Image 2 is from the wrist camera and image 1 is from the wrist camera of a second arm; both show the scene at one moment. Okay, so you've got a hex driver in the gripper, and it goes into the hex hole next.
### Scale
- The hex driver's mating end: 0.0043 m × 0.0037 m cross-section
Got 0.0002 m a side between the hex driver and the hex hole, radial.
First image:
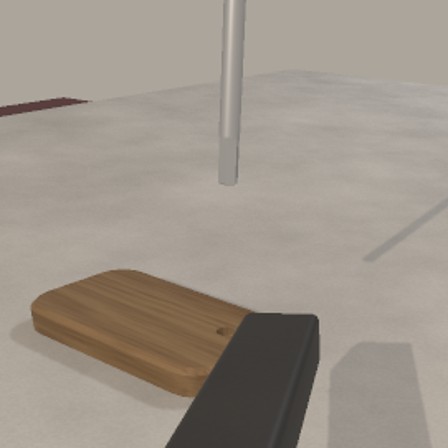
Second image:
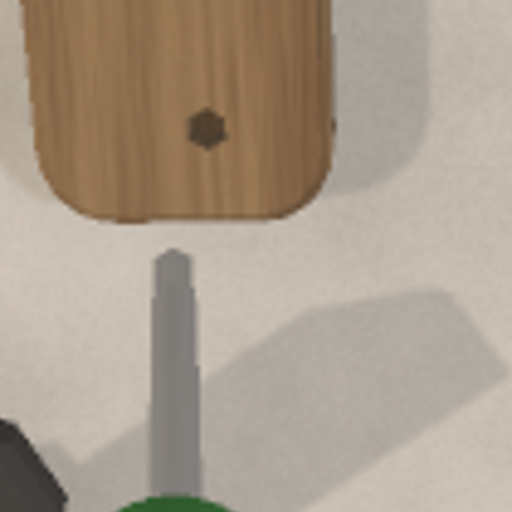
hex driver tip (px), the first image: [227, 183]
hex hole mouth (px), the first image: [225, 331]
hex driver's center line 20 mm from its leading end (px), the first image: [231, 87]
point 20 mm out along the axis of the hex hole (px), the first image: [222, 252]
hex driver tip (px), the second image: [174, 267]
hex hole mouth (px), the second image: [206, 129]
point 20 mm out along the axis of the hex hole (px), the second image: [189, 189]
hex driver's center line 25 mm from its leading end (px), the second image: [174, 366]
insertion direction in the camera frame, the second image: [0.03, -0.55, 0.83]
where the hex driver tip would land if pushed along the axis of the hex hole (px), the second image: [206, 149]
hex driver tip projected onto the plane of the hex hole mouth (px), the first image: [232, 334]
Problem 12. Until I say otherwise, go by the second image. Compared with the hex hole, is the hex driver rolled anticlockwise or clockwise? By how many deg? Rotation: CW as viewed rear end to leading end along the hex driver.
Hard to tell from this view: probably between 26° clockwise and 5° anticlockwise. I'd look again from closer, or from another side.
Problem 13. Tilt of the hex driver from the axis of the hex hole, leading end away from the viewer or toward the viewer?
away
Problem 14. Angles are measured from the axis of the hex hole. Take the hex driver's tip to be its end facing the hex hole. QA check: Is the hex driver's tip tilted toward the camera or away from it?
The tip is tilted 2° away from the camera.
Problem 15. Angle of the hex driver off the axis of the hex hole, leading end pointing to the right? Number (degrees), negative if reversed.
-5
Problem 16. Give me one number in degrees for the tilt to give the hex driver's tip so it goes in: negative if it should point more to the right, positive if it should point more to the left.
-5°
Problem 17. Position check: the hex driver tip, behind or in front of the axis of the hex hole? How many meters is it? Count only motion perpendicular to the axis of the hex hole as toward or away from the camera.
0.0022 m behind
